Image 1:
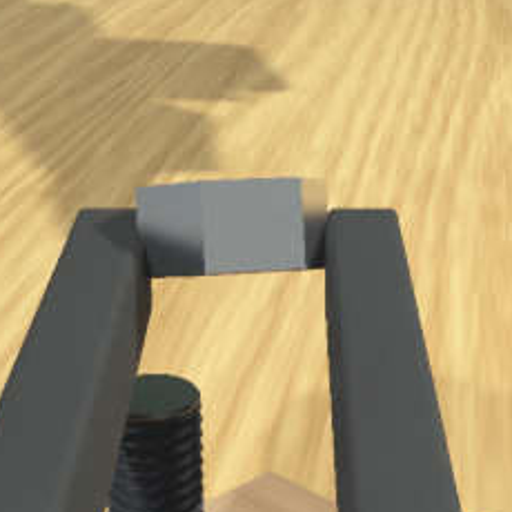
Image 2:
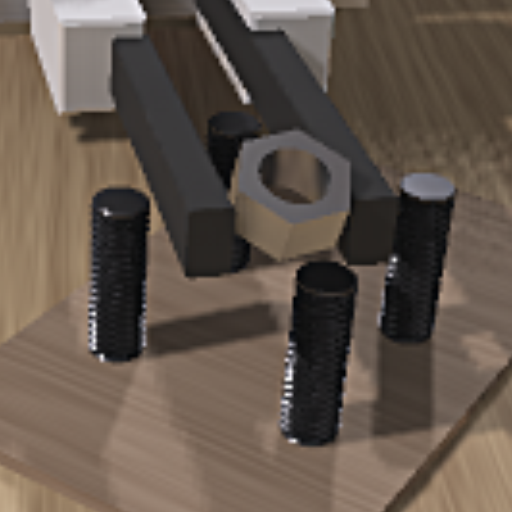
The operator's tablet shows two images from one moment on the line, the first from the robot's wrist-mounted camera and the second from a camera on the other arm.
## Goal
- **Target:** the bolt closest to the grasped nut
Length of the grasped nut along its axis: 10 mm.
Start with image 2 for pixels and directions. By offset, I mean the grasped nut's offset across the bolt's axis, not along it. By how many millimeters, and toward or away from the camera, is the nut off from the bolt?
5 mm toward the camera.

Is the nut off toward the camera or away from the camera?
toward the camera

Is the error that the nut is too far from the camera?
No

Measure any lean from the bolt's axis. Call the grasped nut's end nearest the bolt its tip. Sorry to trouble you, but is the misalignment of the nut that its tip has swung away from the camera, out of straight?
Yes

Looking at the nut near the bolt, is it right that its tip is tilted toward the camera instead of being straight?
No

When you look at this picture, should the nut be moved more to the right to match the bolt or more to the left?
right

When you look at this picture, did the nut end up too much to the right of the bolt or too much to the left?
left

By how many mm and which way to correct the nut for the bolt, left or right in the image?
9 mm right

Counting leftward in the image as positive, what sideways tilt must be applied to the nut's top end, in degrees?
9.4°

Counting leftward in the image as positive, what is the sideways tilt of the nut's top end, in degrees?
-9.4°

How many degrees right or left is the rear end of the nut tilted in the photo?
9.4° right.
